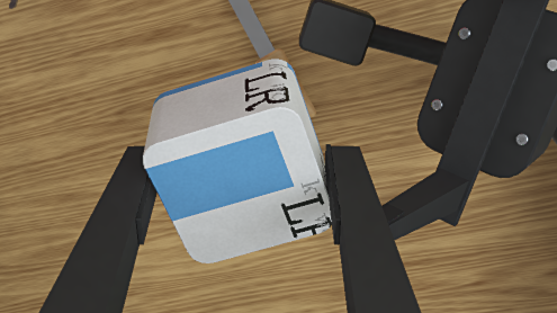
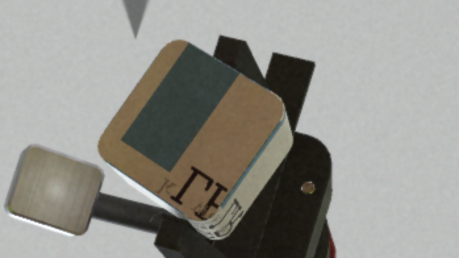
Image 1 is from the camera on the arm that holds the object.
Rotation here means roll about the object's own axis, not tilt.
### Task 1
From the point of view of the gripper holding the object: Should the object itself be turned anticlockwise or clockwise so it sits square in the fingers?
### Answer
Clockwise
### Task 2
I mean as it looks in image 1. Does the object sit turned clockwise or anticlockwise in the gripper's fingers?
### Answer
Anticlockwise
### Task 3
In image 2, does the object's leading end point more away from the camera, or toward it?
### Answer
Toward
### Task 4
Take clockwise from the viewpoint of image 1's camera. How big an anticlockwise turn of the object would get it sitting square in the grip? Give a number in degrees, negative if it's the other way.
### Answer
-18
